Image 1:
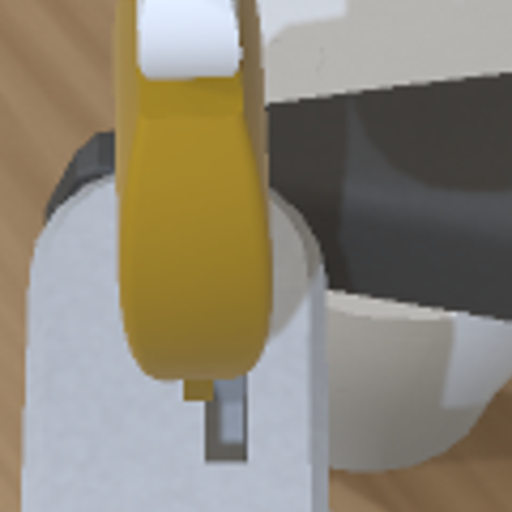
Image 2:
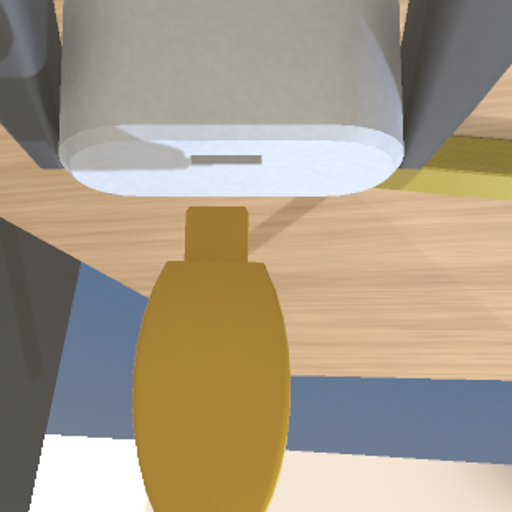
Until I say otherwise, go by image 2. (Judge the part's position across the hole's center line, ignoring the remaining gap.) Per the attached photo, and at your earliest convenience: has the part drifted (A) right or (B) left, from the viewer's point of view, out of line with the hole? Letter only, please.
B

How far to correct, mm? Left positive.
-1 mm

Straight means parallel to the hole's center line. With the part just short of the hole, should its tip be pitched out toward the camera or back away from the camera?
Back away from the camera

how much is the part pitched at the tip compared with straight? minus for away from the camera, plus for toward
+2.4°

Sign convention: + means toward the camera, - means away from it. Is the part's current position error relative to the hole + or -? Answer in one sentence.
The error is -.

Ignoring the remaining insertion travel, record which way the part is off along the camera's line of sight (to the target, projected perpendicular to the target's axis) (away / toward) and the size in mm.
Away, 2 mm
